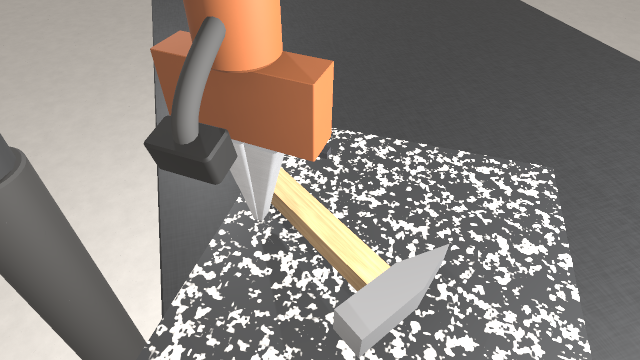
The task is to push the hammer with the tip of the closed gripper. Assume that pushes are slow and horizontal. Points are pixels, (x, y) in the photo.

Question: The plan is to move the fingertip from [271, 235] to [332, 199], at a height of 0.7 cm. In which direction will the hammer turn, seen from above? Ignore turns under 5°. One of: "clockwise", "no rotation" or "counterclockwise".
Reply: clockwise
